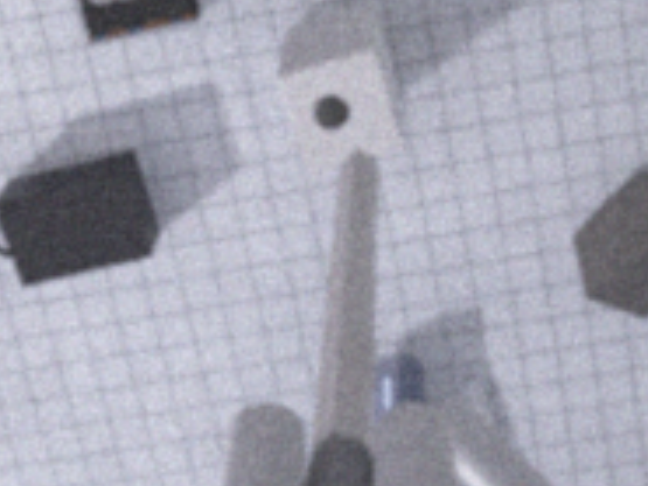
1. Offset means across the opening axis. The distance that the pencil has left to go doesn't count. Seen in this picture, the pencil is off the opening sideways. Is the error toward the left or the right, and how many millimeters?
Toward the right, 6.4 mm
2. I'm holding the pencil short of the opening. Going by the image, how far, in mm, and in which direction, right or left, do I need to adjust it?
6.4 mm, left
